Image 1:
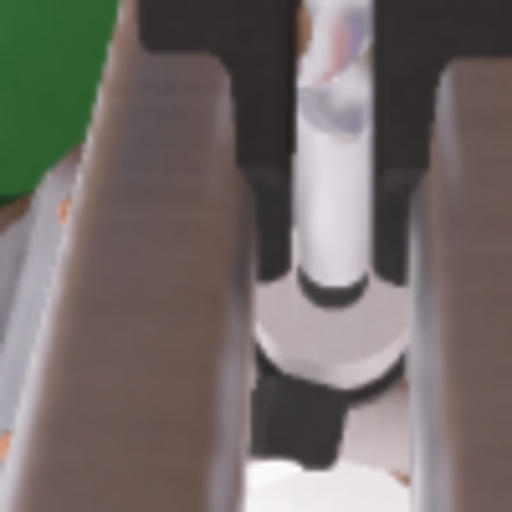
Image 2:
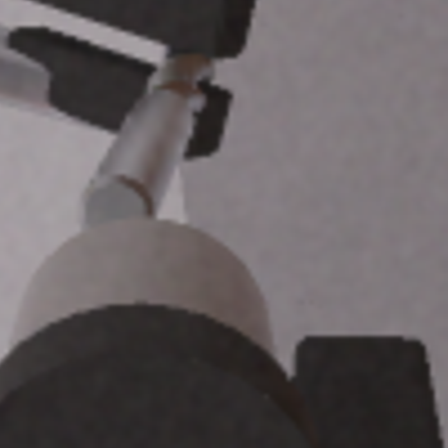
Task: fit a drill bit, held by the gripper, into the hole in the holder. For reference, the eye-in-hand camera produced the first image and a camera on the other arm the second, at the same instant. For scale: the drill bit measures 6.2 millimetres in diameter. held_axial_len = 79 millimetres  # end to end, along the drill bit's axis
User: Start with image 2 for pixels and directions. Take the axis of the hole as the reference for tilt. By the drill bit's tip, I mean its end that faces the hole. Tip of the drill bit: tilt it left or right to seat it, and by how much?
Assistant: Right by 6°
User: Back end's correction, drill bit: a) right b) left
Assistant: b
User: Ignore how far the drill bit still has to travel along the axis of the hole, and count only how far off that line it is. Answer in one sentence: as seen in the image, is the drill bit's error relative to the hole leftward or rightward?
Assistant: Its error is leftward.
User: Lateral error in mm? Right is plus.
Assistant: -2.5 mm
